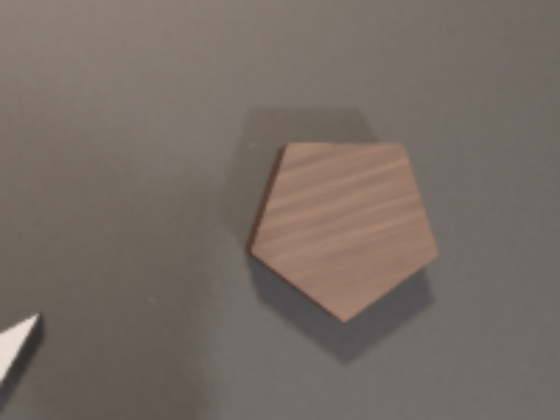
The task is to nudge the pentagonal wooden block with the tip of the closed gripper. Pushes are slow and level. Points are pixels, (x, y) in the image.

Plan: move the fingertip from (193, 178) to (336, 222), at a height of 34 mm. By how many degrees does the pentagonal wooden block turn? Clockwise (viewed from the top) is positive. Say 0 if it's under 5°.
0
